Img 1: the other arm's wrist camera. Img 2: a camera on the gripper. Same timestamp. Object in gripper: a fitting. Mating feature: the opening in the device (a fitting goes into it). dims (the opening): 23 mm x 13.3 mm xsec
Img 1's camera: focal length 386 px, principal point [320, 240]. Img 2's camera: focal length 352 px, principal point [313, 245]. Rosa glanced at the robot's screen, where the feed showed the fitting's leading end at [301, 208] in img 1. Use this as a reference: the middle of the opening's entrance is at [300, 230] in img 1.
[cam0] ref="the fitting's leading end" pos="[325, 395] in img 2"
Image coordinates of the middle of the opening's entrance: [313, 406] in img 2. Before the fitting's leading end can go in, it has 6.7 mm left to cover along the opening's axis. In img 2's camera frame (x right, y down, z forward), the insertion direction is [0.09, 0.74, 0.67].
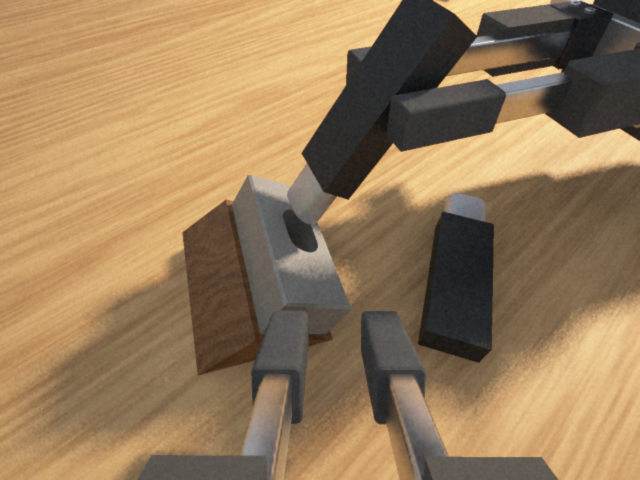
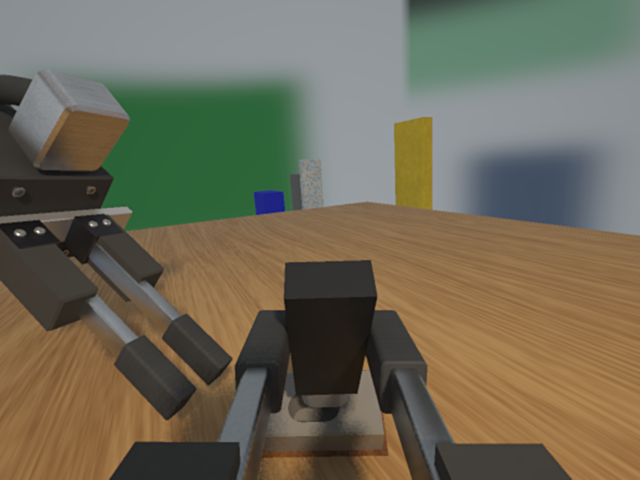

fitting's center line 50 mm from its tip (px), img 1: [379, 99]
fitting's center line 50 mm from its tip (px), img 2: [327, 336]
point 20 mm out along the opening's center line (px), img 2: [309, 384]
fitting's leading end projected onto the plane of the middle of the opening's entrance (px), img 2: [326, 401]
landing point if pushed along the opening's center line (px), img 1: [293, 219]
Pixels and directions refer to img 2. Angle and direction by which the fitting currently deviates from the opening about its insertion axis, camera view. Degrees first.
2° counterclockwise
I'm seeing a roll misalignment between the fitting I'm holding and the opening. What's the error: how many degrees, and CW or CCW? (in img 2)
2° CCW
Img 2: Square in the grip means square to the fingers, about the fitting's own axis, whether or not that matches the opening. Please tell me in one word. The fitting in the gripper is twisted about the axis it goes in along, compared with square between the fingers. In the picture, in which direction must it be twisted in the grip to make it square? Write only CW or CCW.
CW
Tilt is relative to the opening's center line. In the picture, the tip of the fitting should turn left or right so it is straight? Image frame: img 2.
right
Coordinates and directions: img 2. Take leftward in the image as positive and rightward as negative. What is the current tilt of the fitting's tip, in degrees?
4°
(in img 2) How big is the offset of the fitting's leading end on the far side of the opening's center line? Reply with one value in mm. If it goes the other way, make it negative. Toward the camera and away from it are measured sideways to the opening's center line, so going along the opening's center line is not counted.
0.8
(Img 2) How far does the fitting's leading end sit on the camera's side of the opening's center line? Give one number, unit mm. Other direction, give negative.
-0.8
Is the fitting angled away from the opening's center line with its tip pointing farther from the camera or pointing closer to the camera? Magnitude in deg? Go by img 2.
farther, 5 degrees
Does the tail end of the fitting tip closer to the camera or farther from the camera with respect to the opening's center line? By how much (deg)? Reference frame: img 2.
closer, 5 degrees
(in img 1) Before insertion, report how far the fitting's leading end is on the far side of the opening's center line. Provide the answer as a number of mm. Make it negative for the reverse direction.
3.2
